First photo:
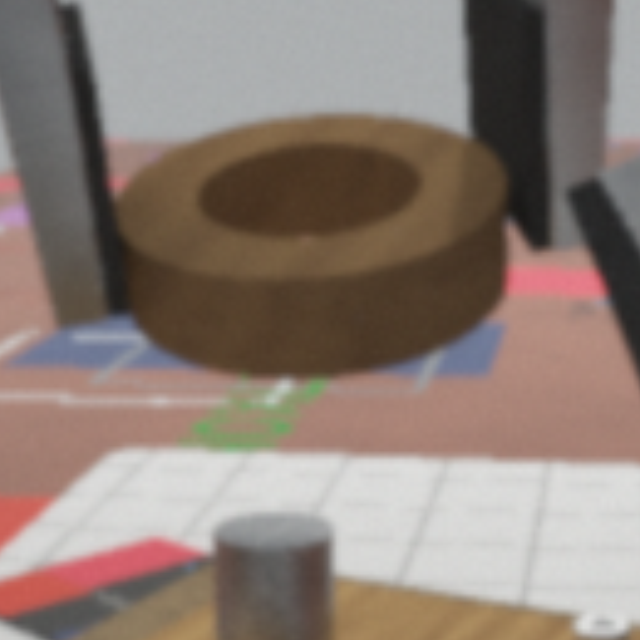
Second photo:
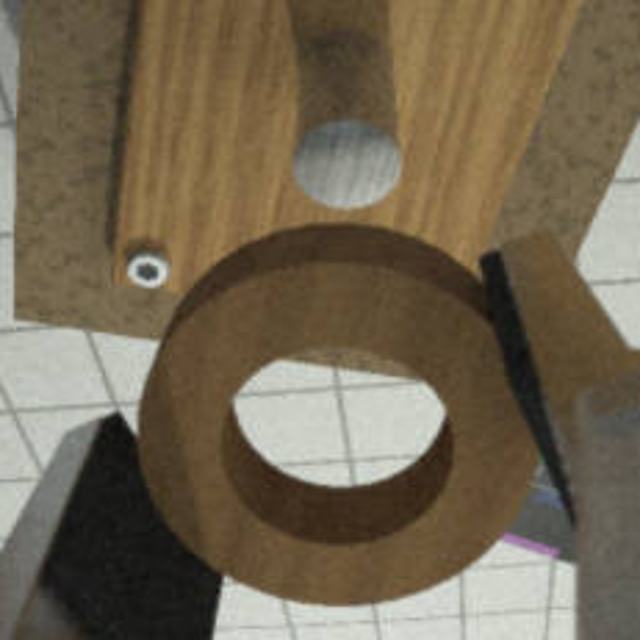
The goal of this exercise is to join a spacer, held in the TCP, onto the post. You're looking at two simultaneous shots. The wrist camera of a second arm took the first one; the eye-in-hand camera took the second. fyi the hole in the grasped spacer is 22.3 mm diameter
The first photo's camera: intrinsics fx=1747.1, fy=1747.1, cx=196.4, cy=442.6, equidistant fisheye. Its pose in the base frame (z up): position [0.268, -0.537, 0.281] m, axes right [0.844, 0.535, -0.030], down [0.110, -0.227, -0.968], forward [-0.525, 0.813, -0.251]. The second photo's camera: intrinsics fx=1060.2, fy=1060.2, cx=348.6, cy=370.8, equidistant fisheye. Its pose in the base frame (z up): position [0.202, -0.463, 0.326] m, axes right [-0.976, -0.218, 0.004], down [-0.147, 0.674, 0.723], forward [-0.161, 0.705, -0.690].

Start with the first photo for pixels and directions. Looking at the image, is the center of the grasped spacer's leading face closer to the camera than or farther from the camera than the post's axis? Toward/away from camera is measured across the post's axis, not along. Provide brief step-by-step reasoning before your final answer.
The first photo: leading end at (318, 283), post at (273, 529)
The second photo: leading end at (339, 397), post at (346, 165)
Let g be the gap along the axis, d the offset away from the first photo's camera, and s the offset to the right in the first photo
s ≈ 4.8 mm
In the first photo it looks 24.6 mm out along the axis: 0.95 g + 0.3 d = 24.6
In the second photo it looks 23.8 mm out along the axis: 0.58 g + 0.78 d + 0.23 s = 23.8
Solving: g = 21.8 mm, d = 12.9 mm
So: farther
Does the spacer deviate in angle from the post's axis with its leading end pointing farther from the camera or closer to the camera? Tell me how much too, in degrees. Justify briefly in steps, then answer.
If it were straight, the spacer would be seen about 81° from end-on
It's seen about 63° from end-on
Its back end leans 81 - 63 = 18° closer to the camera, so its leading end points farther from the camera
So: 18° farther
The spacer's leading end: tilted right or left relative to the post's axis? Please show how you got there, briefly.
Leading end at (318, 283)
10 mm back along its center line: (309, 194)
If it were straight, that would be at (316, 185)
The difference has a component of 7.1 px left
At about 10.1 px/mm, that's 7.1 / 10.1 = 0.7 mm
Its back end leans asin(0.7 / 10) = 4° that way, so its leading end points right
So: right
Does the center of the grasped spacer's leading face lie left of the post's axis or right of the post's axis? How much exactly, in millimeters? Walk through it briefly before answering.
Leading end at (318, 283), post at (273, 529)
Gap along the axis ≈ 21.7 mm
Pushed straight on, it lands at (320, 491)
Its miss has a component of 47.5 px right
Scale that way ≈ 9.99 px/mm
Offset = 47.5 / 9.99 = 4.8 mm
So: 4.8 mm right
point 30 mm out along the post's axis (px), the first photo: (267, 219)
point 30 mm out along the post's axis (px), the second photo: (347, 362)
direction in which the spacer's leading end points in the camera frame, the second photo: [0.02, -0.47, 0.88]
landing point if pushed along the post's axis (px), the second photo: (340, 261)
